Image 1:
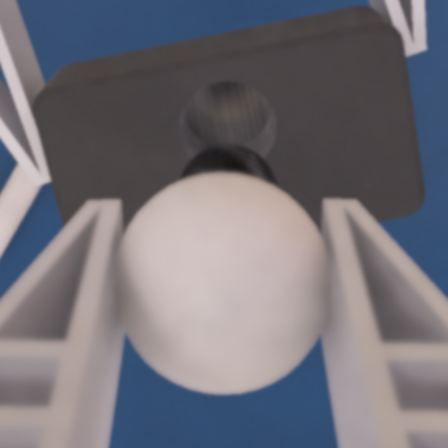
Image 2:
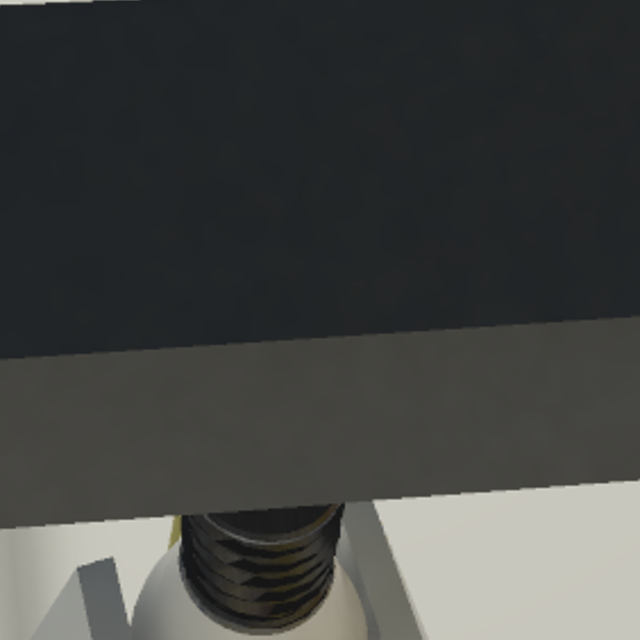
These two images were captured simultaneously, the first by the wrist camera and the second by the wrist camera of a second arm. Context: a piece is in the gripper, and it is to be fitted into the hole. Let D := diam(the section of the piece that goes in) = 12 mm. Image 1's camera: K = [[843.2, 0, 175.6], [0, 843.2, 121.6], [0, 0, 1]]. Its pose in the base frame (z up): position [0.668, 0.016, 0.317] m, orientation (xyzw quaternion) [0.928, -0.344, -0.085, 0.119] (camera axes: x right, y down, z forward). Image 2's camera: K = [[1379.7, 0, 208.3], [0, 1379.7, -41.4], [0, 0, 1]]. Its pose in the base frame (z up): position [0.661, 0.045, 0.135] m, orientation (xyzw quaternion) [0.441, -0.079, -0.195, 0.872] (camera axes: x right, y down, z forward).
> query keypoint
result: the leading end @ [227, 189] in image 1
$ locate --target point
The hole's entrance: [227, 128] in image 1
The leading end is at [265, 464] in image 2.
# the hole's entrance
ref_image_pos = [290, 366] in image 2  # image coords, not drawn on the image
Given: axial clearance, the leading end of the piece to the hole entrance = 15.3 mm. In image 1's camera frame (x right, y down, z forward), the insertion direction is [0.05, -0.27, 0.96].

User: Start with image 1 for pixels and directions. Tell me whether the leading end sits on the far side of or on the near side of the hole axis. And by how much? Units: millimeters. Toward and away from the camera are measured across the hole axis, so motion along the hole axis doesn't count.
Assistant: Far side, 3.1 mm

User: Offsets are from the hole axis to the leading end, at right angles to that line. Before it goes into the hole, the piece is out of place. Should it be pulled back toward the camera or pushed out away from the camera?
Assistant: Pulled back

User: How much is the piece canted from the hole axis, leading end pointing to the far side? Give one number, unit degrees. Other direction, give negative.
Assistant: +1

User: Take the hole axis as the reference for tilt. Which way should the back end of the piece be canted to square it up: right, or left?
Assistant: It should be canted right.

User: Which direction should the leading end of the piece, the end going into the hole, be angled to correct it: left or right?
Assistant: left
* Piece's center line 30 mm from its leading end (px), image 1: [220, 308]
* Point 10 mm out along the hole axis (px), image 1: [228, 151]
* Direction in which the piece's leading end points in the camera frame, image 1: [0.08, -0.26, 0.96]
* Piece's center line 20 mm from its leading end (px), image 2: [251, 615]
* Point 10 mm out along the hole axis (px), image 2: [284, 458]
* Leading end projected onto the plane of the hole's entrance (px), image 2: [273, 328]
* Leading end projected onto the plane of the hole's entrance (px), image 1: [226, 150]

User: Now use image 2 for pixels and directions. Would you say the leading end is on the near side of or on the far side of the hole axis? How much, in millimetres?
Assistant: Far side, 2.8 mm

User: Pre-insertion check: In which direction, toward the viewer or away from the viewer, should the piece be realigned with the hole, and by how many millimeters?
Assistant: Toward the viewer, 2.8 mm
